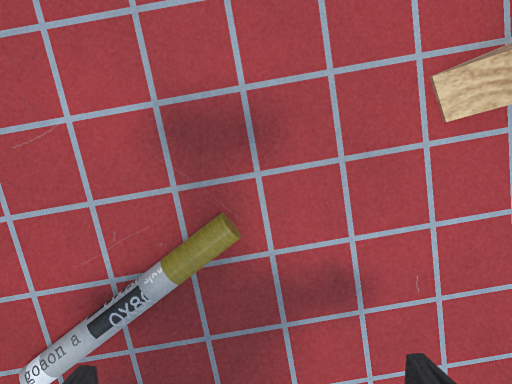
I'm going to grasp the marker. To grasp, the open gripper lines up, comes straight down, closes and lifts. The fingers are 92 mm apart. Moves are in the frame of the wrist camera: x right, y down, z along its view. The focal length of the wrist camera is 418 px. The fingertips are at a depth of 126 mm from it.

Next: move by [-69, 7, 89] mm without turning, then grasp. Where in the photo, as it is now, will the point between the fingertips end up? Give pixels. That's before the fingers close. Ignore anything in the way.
[119, 314]

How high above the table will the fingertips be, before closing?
14 mm

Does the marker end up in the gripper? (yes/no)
no

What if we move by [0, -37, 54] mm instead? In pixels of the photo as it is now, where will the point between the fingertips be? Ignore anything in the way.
[253, 234]

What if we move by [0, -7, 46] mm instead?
[253, 309]
